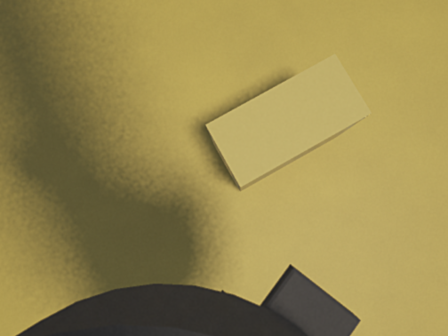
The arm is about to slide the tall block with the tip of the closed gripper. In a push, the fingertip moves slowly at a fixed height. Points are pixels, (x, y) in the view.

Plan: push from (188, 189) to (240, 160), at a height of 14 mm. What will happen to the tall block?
It slides along with almost no turn.
